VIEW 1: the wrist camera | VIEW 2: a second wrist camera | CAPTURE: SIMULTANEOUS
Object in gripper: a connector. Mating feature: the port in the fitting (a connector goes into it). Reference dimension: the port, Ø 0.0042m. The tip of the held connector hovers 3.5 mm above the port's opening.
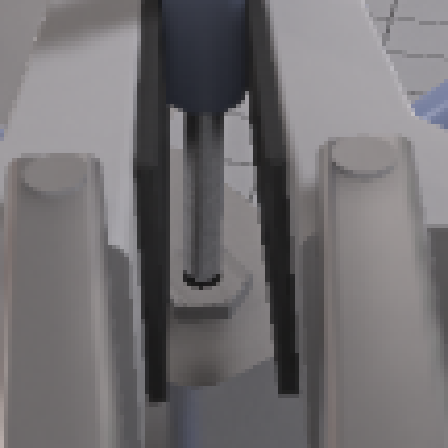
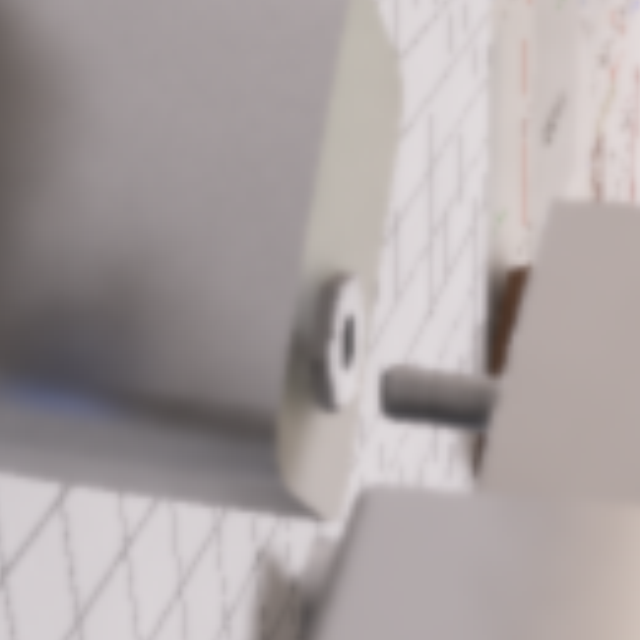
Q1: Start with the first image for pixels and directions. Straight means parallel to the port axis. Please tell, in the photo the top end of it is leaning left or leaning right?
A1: right
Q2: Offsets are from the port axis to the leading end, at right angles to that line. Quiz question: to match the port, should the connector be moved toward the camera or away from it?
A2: Away from it
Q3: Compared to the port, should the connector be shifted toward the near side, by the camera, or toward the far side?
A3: Toward the far side, 4 mm.
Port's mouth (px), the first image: [202, 276]
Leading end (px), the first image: [202, 270]
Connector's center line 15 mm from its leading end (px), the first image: [203, 122]
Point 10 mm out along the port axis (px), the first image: [198, 180]
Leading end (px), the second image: [382, 391]
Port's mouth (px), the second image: [347, 342]
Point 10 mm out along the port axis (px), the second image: [486, 357]
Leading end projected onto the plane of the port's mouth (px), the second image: [333, 385]
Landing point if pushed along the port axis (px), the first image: [203, 305]
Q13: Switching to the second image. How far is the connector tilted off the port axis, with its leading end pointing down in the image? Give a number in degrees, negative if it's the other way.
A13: -1.8
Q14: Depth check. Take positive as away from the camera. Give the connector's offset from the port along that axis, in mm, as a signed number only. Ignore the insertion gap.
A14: -3
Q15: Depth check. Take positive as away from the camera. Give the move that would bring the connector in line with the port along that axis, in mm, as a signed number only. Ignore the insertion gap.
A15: +3
